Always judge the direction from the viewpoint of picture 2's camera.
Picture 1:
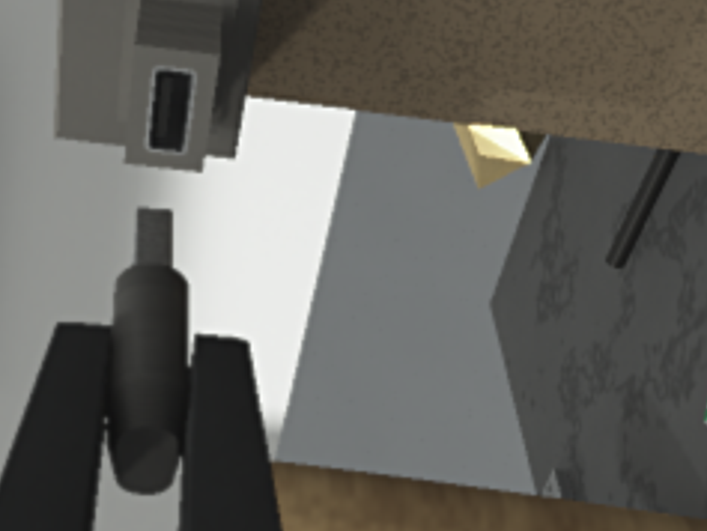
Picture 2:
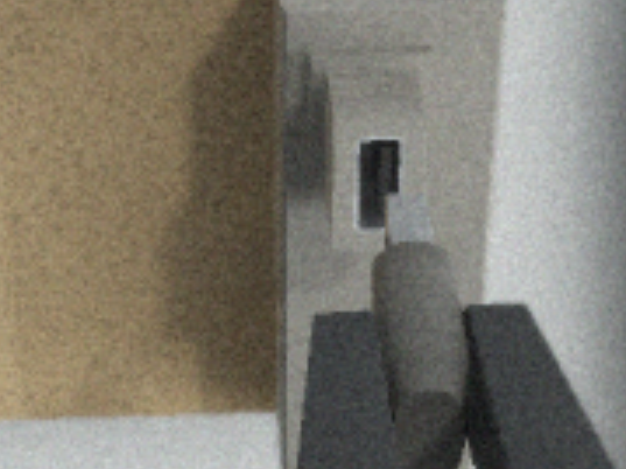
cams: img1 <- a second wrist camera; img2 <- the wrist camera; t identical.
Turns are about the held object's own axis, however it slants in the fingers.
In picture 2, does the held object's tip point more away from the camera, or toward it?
away
